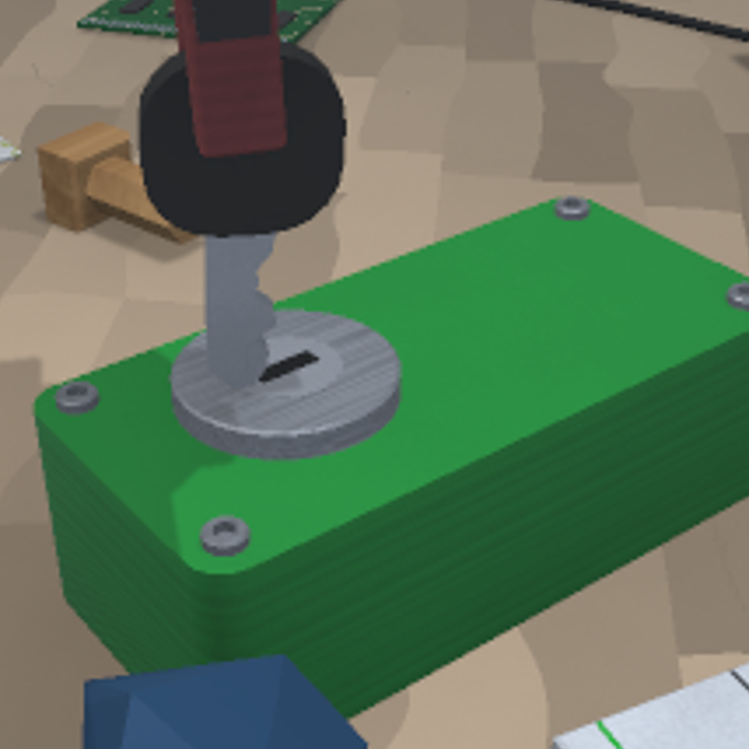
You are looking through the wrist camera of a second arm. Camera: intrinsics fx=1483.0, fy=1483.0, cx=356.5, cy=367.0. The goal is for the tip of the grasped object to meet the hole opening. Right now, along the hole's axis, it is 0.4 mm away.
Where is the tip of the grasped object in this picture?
(241, 381)

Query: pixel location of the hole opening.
(285, 366)

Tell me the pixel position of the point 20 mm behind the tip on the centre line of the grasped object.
(242, 246)

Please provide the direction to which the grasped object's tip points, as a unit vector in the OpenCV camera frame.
[-0.05, 0.79, 0.62]

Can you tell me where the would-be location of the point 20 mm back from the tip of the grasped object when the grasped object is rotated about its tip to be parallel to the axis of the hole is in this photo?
(231, 237)

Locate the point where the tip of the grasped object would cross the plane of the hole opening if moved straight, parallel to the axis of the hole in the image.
(241, 383)

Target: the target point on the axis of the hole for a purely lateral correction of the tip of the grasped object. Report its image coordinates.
(285, 364)

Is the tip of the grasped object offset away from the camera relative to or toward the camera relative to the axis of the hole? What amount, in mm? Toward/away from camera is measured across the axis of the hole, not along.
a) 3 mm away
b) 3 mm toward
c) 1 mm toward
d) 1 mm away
b

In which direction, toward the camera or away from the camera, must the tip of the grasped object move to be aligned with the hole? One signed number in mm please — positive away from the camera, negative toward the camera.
3

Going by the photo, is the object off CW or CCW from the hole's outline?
It's off 25° CW.

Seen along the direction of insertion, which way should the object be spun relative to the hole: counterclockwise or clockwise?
It should be spun counterclockwise.

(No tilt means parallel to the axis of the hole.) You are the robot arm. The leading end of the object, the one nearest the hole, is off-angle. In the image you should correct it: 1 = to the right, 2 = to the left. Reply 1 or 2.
1

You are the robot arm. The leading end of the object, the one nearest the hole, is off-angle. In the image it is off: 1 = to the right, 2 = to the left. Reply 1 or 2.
2

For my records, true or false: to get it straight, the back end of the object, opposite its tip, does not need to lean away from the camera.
False

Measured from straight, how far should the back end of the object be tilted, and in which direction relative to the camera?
6°, away from the camera
